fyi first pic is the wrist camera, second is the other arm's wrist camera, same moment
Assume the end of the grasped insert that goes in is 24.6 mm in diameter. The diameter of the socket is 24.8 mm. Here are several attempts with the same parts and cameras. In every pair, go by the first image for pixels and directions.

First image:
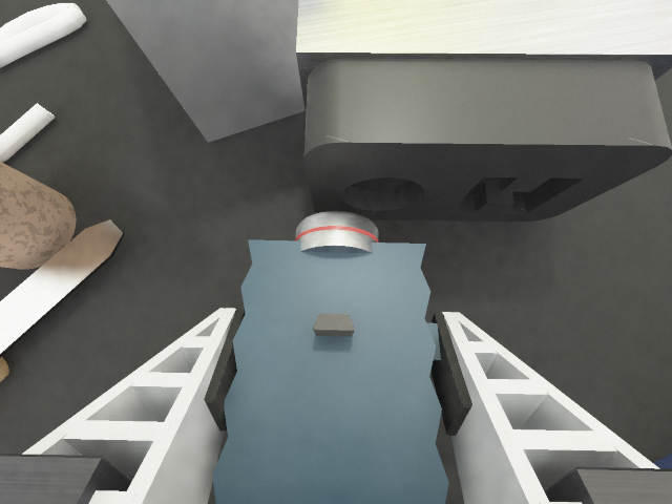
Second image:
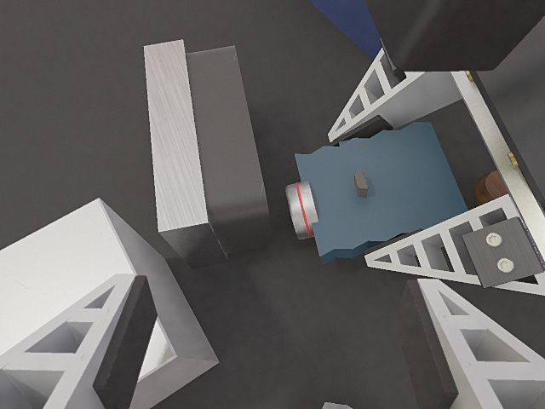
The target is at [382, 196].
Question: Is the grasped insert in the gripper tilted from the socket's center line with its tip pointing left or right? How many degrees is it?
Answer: 0°

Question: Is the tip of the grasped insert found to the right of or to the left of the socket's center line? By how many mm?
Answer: left, 13.6 mm

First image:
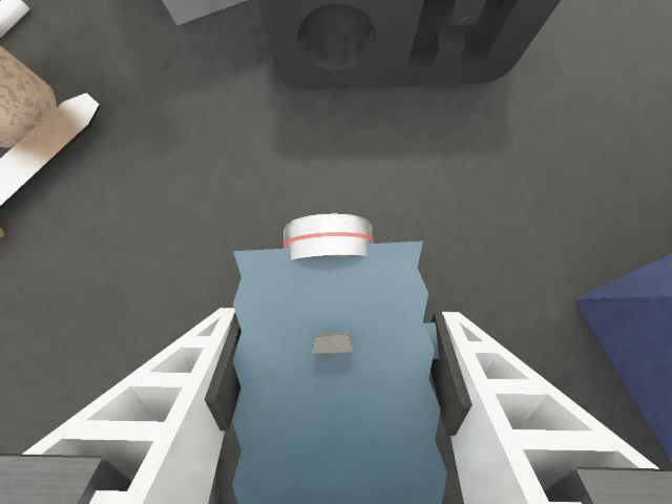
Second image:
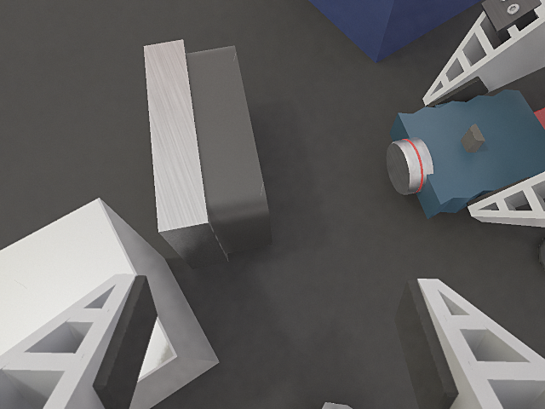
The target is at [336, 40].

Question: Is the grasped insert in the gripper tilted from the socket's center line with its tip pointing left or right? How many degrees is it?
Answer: left, 2°

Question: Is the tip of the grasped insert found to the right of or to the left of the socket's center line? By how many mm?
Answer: left, 3.3 mm

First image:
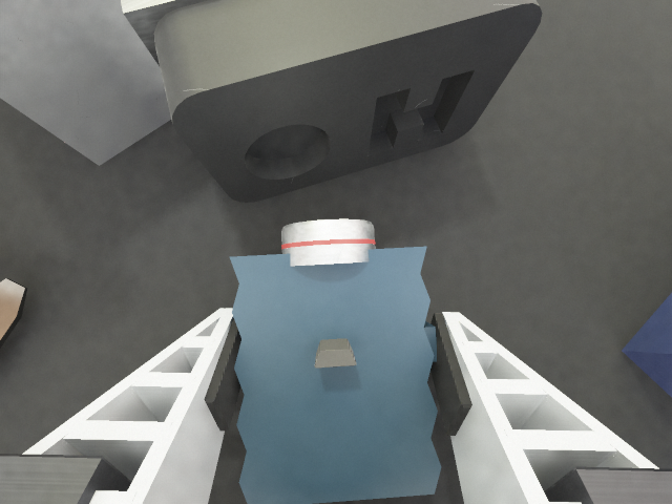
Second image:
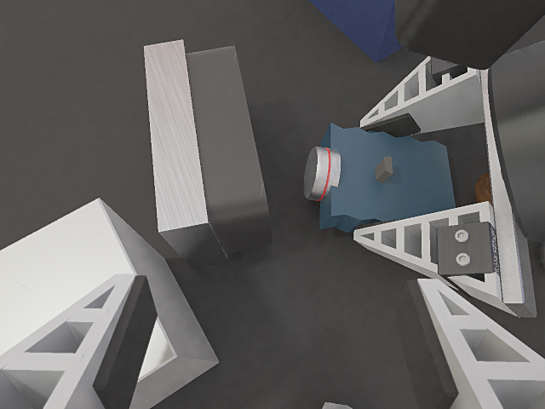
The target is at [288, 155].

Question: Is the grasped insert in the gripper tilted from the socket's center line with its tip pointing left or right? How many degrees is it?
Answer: right, 15°

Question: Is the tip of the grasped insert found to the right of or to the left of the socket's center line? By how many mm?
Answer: right, 4.0 mm
